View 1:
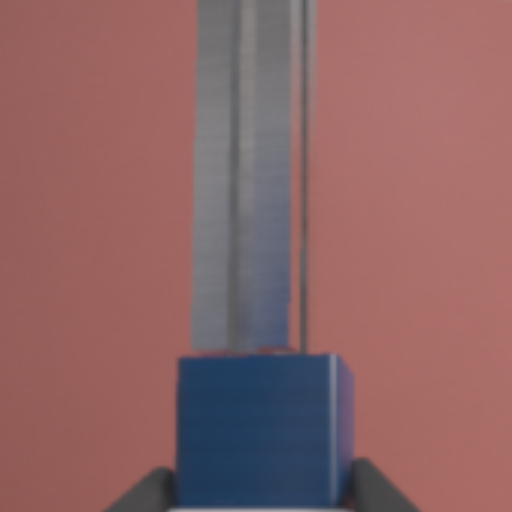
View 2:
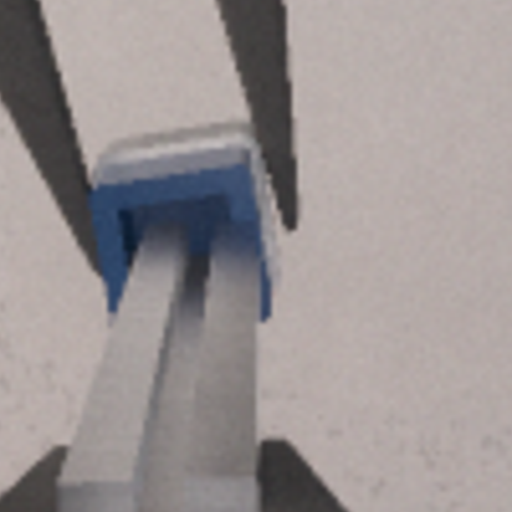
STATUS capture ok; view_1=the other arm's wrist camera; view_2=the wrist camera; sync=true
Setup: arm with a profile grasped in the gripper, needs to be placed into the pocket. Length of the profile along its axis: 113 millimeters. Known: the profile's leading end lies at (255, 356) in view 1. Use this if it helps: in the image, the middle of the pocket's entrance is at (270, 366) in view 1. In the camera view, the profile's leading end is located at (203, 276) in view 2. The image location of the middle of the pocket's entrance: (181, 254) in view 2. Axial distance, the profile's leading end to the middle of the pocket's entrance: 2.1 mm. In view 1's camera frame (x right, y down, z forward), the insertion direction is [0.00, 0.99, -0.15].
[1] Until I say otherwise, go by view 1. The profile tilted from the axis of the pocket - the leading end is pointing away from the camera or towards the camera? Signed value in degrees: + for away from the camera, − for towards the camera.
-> 0

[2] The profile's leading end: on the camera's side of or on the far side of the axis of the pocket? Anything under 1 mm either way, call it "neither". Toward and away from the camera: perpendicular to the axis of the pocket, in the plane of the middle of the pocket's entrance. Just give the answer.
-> Far side

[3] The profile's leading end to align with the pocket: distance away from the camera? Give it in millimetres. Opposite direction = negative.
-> -3

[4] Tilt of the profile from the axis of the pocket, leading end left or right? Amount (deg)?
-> 0°
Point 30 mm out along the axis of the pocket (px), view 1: (271, 170)
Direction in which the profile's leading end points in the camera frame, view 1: [0.00, 0.99, -0.15]
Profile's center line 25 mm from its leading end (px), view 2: (198, 316)
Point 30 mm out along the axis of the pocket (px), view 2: (171, 301)
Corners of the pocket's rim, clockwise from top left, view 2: (117, 209), (227, 192), (244, 300), (135, 316)
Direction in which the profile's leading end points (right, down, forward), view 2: [0.00, -0.18, 0.98]
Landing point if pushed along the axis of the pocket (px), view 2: (204, 272)
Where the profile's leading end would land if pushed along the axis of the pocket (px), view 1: (255, 369)
